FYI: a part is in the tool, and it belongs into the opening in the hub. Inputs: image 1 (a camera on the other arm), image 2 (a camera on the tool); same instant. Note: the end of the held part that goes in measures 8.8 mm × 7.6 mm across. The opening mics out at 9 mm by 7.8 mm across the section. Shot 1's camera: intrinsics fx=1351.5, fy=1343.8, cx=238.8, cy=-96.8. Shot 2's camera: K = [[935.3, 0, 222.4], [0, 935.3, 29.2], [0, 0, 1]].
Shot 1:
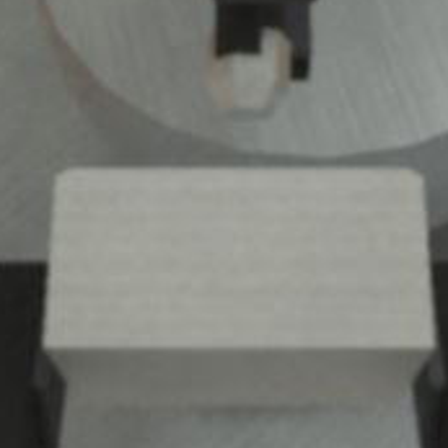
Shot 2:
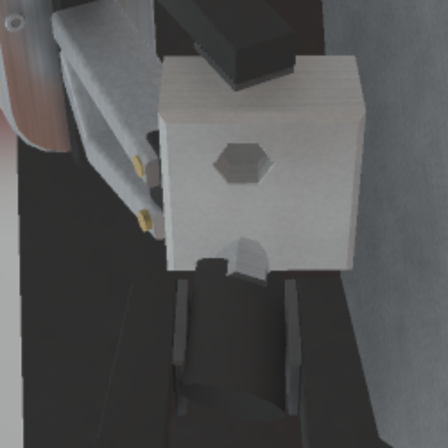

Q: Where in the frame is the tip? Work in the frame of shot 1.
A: [246, 114]
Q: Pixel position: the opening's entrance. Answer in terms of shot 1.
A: [164, 205]
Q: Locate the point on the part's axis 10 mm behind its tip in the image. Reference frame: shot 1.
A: [250, 22]
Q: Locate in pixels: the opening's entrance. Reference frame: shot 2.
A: [243, 164]
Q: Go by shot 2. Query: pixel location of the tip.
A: [244, 248]
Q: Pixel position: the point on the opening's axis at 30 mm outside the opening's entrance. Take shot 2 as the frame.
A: [246, 322]
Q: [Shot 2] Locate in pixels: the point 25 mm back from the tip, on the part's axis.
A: [232, 399]
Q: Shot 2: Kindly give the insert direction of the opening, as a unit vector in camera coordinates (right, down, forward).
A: [0.01, -0.53, 0.85]
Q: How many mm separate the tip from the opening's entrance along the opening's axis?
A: 9.4 mm
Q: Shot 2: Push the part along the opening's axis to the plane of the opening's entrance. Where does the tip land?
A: [243, 204]
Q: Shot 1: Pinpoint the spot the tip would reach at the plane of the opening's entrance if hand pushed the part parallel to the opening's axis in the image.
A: [246, 205]
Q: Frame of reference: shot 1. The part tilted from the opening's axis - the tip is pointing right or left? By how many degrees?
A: left, 2 degrees
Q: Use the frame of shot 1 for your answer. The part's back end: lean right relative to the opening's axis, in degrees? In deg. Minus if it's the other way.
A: +2
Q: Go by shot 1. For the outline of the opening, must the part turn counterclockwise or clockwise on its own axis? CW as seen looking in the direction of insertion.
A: counterclockwise
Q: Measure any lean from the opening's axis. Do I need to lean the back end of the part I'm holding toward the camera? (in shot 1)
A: No.
